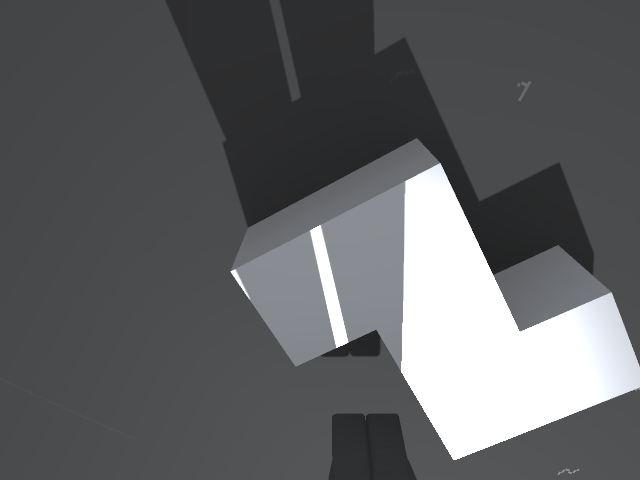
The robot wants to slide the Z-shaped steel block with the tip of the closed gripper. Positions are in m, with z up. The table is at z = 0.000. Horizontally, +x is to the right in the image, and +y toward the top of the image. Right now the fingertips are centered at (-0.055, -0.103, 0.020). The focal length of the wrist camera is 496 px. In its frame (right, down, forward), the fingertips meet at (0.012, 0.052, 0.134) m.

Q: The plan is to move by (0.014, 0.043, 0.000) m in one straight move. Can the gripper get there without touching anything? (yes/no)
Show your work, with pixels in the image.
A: Path of the gripper's tip: (364, 430) to (431, 287)
Height above the table: 0.020 m to 0.019 m
After 0.010 m, a finger hits the Z-shaped steel block at (420, 403).
Answer: no
